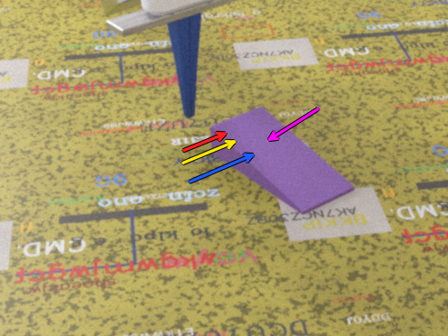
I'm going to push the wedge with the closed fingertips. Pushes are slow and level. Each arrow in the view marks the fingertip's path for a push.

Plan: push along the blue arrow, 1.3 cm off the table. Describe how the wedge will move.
It slides along with almost no turn.
